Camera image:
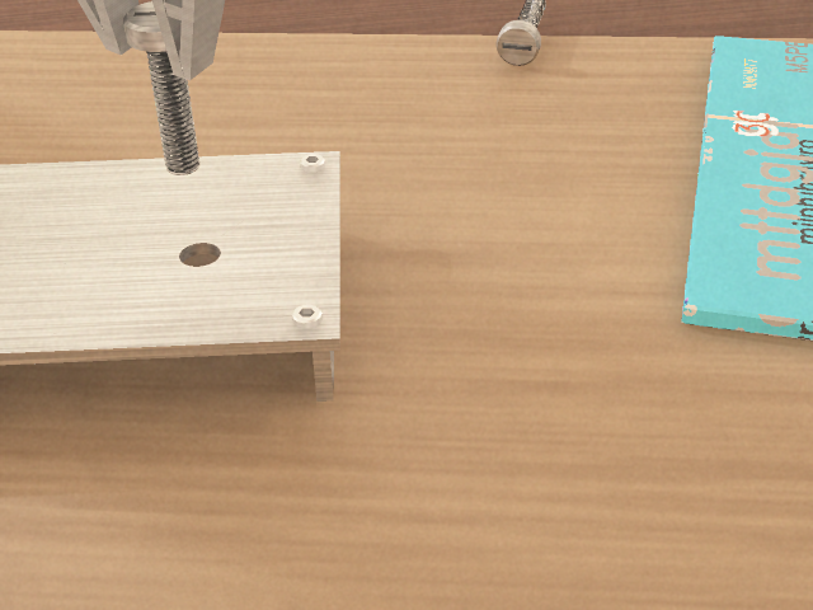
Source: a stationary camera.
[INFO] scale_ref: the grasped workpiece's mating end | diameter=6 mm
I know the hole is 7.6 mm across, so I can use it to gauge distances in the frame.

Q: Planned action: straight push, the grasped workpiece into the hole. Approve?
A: Yes. It's lined up and straight, so guide it straight in.
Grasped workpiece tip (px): [183, 167]
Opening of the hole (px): [199, 254]
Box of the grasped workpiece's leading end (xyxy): [166, 158, 199, 176]
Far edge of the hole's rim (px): [198, 243]
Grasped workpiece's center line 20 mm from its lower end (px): [166, 61]
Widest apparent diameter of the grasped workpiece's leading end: 34 px
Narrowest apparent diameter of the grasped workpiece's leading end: 17 px
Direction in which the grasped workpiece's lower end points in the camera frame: [0.02, 0.79, 0.61]
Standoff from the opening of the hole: 19.0 mm
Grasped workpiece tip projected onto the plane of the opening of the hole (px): [197, 256]
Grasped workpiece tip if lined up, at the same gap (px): [186, 165]
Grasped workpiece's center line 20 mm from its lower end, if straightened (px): [166, 61]
